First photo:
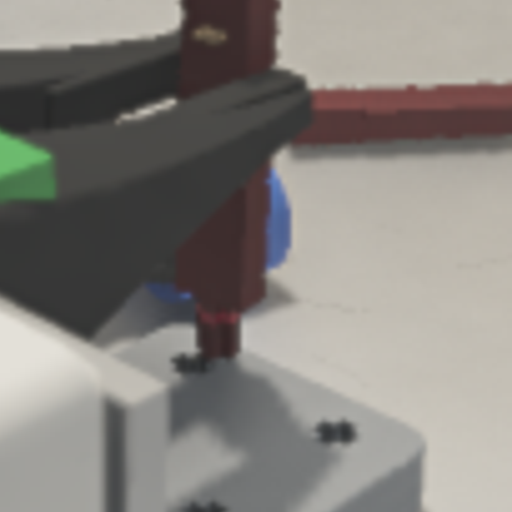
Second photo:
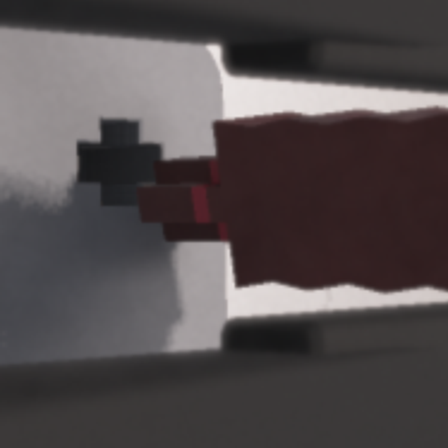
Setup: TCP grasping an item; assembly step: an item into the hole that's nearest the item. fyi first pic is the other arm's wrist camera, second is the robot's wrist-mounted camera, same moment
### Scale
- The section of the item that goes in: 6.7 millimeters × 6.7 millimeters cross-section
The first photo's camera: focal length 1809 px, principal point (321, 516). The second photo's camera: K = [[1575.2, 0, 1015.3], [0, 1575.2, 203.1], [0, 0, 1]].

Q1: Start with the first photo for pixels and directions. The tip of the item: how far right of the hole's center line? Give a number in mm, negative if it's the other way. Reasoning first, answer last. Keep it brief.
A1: Tip at (217, 351), hole at (191, 363)
Gap along the axis ≈ 2.1 mm
Pushed straight in, it lands at (218, 362)
Its miss has a component of 26.1 px right
Scale that way ≈ 6.08 px/mm
Offset = 26.1 / 6.08 = 4.3 mm
Answer: 4.3
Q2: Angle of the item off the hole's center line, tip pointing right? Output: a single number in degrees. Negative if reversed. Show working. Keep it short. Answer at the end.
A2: Tip at (217, 351)
50 mm back along its center line: (228, 61)
If it were straight, that would be at (212, 62)
The difference has a component of 15.4 px right
At about 6.76 px/mm, that's 15.4 / 6.76 = 2.3 mm
Its back end leans asin(2.3 / 50) = 3° that way, so its tip points left
Answer: -3
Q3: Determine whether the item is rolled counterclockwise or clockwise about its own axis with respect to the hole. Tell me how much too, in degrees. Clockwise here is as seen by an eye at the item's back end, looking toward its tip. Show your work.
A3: Across its tip, its midline runs from (200, 345) to (234, 357)
Matched to the hole, that would run from (202, 343) to (232, 358)
So it's rolled about 9° counterclockwise
Answer: 9° counterclockwise
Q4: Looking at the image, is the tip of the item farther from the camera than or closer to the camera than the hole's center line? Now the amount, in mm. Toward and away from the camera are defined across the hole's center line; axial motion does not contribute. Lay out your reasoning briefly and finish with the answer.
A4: The first photo: tip at (217, 351), hole at (191, 363)
The second photo: tip at (173, 198), hole at (121, 163)
Let g be the gap along the axis, d the offset away from the first photo's camera, and s the offset to the right in the first photo
s ≈ 4.3 mm
In the first photo it looks 1.9 mm out along the axis: 0.86 g + 0.52 d = 1.9
In the second photo it looks 3.3 mm across the axis (down is positive): -0.63 d + 0.77 s = 3.3
Solving: g = 2.2 mm, d = 0.0 mm
Answer: 0.0 mm
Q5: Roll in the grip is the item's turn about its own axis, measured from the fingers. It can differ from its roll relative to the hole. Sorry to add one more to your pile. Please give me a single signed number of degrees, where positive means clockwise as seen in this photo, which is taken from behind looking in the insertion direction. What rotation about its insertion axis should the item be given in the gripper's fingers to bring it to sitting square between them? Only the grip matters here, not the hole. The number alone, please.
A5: 9
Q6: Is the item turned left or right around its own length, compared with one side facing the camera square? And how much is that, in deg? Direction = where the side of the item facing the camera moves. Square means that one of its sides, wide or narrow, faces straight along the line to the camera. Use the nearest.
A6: Hard to tell from this view: probably between 55° left and 1° right. I'd look again from closer, or from another side.
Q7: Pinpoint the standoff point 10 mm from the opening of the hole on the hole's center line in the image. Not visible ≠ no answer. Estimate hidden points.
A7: (190, 310)
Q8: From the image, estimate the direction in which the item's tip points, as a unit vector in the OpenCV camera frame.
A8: [-0.06, 0.81, 0.58]
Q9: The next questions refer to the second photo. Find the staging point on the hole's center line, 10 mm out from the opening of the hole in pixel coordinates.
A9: (199, 158)
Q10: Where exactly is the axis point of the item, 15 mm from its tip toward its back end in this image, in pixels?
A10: (299, 198)
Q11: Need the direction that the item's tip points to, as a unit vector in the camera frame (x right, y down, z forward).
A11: [-0.90, 0.00, 0.43]
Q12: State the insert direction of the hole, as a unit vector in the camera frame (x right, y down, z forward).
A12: [-0.88, 0.03, 0.47]
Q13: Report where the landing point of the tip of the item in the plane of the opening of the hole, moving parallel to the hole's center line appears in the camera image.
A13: (157, 199)
